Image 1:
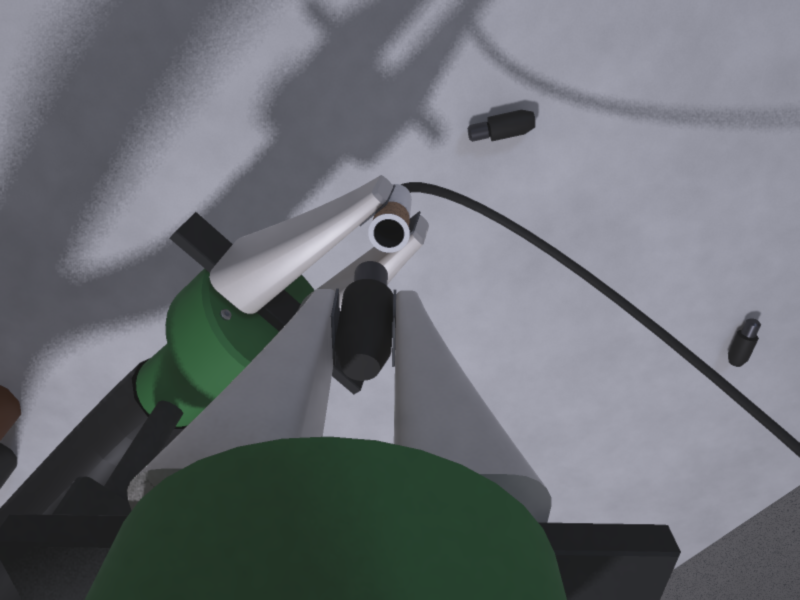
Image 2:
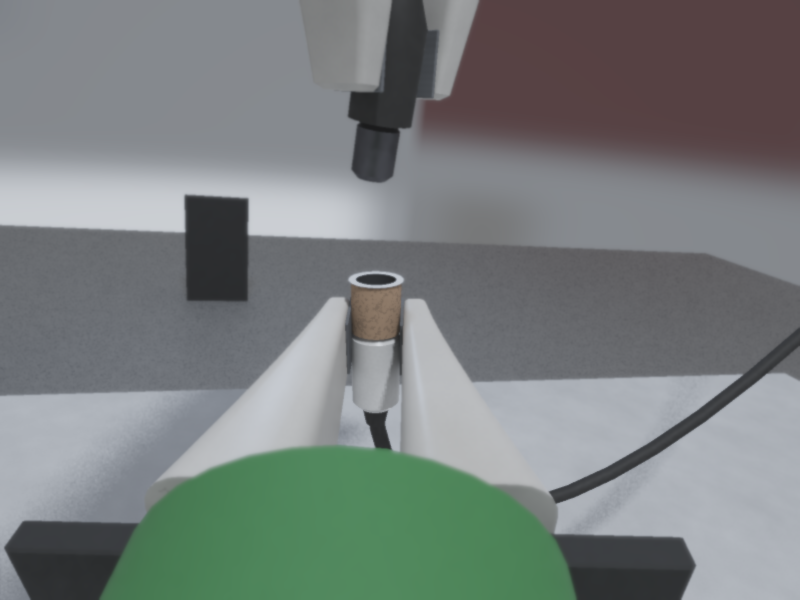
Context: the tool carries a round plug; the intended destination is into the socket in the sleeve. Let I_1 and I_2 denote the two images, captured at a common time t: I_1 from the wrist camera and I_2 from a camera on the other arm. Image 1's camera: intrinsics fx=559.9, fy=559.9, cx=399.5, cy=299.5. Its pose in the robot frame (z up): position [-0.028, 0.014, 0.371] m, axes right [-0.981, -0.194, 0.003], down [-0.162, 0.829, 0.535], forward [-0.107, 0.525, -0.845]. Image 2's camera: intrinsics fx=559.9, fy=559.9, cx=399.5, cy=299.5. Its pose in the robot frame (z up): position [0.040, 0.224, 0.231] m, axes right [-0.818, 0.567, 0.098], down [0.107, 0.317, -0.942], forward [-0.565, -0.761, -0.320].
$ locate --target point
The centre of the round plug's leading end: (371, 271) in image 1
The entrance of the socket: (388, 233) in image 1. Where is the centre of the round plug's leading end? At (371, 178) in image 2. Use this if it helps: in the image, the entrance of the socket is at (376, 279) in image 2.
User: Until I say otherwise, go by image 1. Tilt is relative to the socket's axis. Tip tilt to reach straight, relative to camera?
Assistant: 10° away from the camera.
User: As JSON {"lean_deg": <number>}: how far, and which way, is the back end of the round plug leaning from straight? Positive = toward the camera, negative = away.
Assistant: {"lean_deg": -10}
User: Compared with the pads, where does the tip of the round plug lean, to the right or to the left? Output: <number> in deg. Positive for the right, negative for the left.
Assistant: +1
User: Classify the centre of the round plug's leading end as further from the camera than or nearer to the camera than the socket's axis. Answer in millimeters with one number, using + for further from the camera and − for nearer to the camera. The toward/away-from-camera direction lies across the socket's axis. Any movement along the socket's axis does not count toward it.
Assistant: +2.5
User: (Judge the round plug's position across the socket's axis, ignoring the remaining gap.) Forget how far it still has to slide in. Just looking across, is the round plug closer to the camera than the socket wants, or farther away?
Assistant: farther away
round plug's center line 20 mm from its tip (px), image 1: (367, 312)
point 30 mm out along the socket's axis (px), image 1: (381, 270)
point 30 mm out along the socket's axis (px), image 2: (376, 167)
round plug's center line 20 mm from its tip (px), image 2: (383, 95)
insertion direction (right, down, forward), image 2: [-0.02, 0.95, 0.33]
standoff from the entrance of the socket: 27.7 mm
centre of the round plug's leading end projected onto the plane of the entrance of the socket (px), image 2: (371, 283)
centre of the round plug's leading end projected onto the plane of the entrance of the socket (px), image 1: (379, 237)
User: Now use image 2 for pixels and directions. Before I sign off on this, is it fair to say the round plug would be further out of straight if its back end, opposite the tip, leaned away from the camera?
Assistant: No
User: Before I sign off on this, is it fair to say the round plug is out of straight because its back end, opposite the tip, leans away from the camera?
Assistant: No
